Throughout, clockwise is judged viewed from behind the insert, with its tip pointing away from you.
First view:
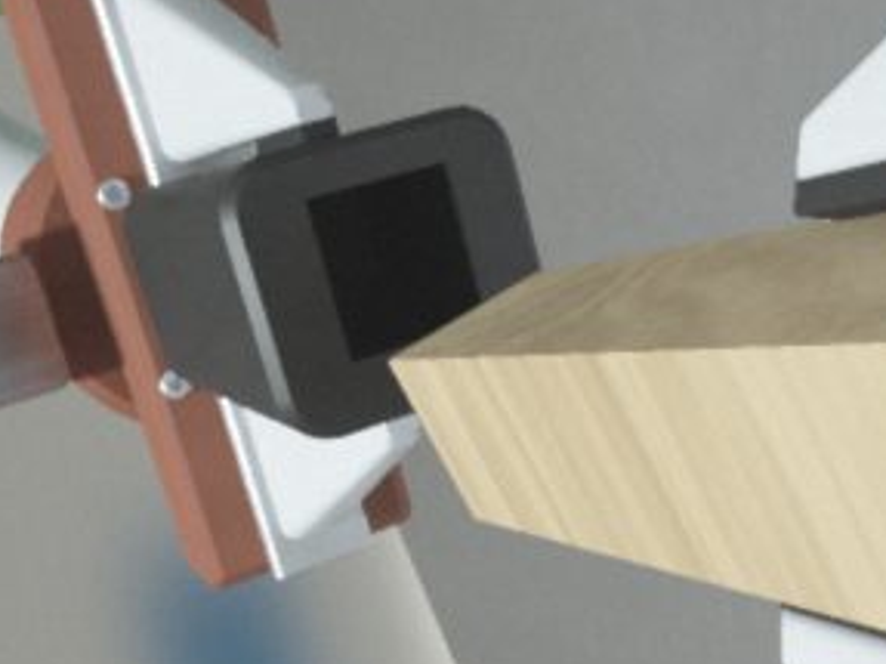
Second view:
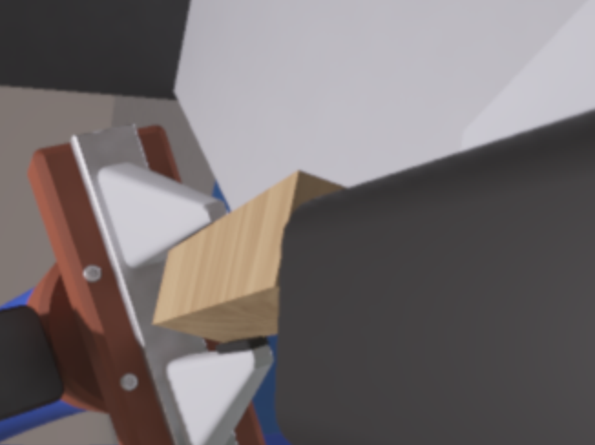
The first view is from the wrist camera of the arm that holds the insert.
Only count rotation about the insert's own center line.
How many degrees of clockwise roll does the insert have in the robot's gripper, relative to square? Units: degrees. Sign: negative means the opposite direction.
-31

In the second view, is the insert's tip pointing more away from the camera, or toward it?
Toward
